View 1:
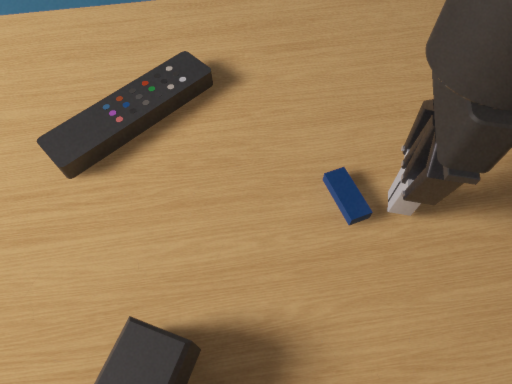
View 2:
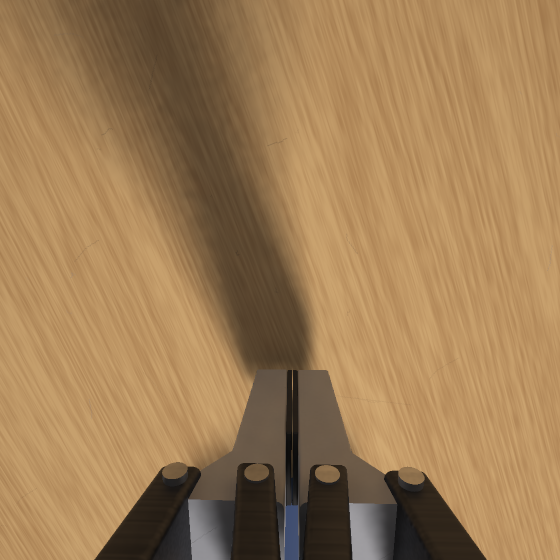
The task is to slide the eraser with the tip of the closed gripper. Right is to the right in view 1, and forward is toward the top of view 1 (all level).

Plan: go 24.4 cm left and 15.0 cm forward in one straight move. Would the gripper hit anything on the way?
Yes.
